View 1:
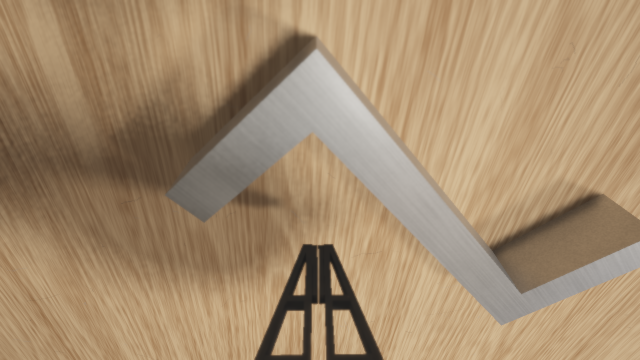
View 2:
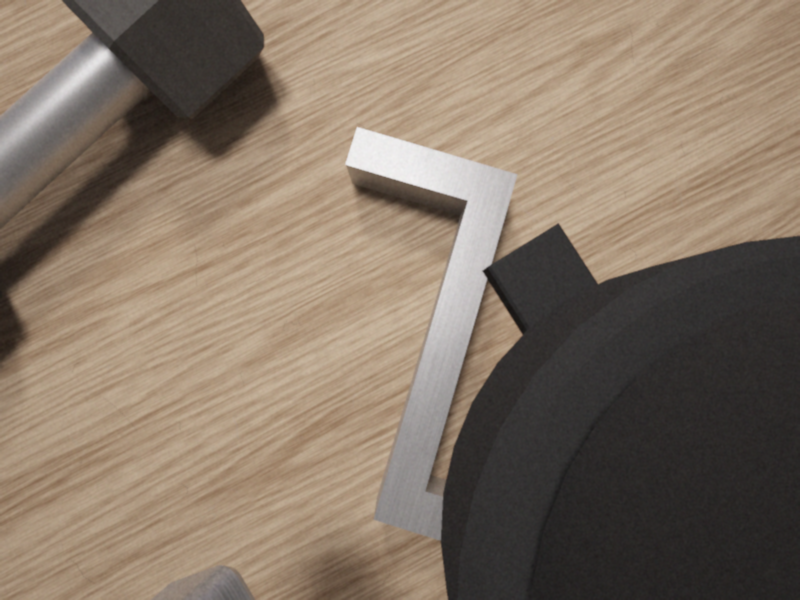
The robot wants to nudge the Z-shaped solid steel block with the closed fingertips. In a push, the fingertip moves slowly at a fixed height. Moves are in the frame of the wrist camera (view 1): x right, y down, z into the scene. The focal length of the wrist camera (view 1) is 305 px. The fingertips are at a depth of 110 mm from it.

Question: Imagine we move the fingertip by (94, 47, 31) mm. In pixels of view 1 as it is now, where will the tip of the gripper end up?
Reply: (522, 334)

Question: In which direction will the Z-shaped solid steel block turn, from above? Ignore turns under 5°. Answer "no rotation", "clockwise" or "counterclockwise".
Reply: no rotation

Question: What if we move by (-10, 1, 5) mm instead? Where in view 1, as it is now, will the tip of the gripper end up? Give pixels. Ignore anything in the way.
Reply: (291, 247)

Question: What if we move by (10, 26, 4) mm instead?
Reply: (346, 316)
